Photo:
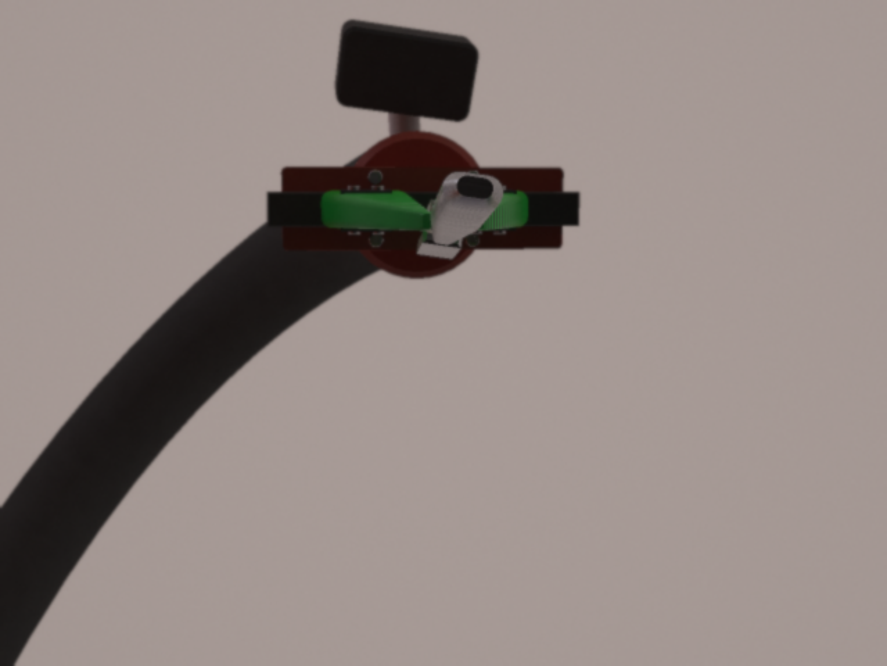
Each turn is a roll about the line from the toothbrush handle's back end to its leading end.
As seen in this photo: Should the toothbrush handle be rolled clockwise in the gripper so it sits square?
no
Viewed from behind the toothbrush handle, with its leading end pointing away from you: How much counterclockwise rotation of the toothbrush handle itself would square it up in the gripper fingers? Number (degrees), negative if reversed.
-8
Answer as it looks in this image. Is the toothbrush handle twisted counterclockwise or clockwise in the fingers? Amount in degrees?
clockwise, 8°
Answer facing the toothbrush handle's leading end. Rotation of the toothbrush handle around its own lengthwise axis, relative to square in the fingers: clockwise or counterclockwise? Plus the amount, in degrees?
clockwise, 8°
